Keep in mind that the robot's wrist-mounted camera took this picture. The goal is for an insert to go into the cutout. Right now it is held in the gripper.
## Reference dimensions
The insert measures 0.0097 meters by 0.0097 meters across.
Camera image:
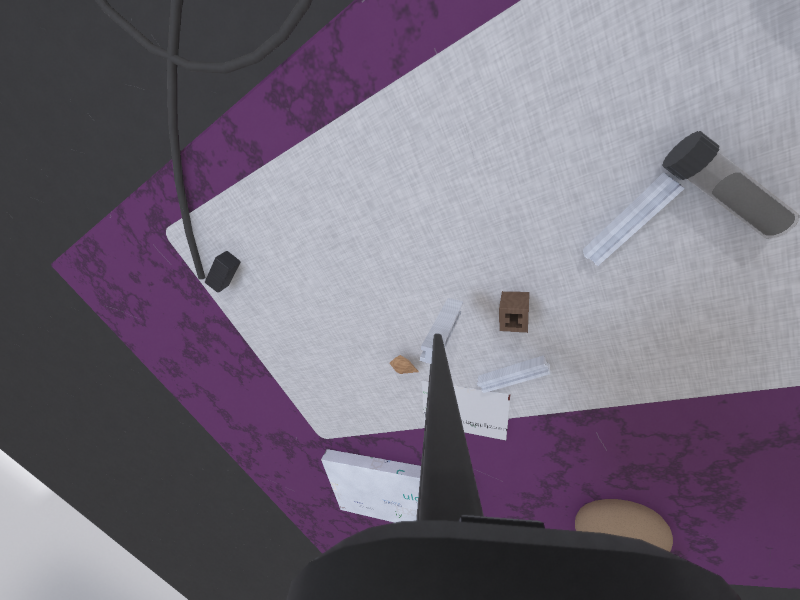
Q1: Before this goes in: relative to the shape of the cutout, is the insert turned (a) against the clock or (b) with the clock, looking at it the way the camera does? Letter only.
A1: b
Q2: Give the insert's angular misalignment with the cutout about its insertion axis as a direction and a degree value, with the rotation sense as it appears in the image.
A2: clockwise 11 deg
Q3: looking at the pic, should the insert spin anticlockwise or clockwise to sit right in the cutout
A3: anticlockwise
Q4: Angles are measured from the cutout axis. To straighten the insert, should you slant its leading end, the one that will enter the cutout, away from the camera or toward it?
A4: toward
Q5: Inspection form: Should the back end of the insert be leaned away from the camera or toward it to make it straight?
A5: The back end should be leaned 3° away from the camera.
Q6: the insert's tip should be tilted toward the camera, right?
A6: yes
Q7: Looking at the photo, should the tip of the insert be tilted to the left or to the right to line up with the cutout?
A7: To the left.
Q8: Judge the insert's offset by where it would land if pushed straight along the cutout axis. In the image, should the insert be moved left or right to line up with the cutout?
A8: Right
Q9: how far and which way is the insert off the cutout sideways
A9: 37 mm left
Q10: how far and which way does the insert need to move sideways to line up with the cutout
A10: 37 mm right
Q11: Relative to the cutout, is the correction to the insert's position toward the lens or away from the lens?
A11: Away from the lens
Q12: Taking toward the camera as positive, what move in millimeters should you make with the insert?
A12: -6 mm
